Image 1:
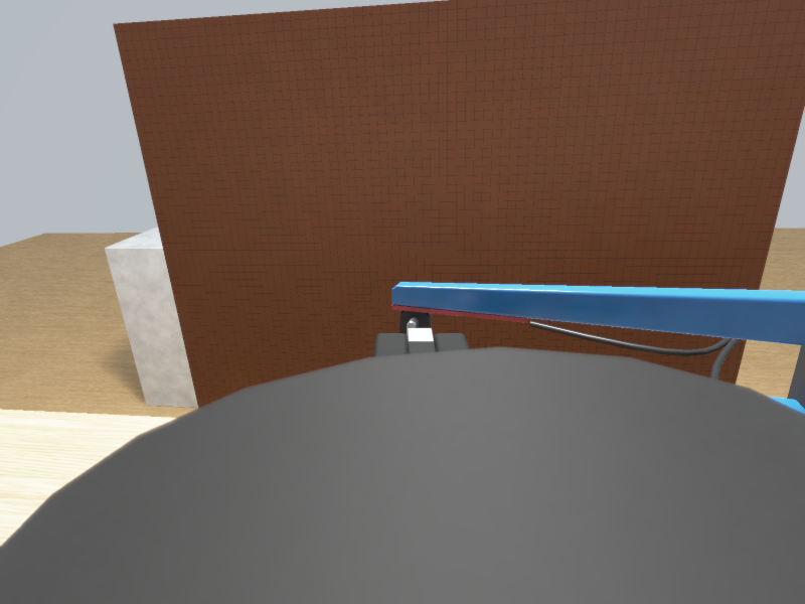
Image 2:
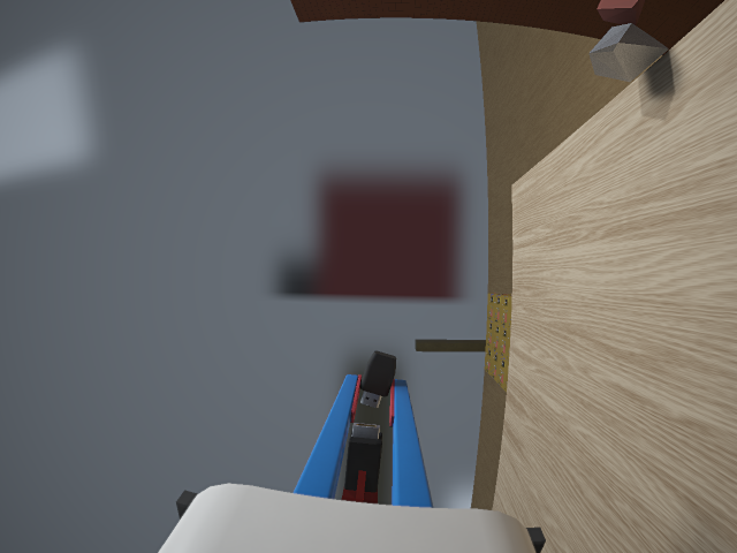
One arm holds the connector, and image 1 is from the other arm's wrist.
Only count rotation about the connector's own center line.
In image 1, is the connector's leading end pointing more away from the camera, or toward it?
Toward
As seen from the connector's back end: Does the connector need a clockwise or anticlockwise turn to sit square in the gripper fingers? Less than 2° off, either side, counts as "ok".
ok
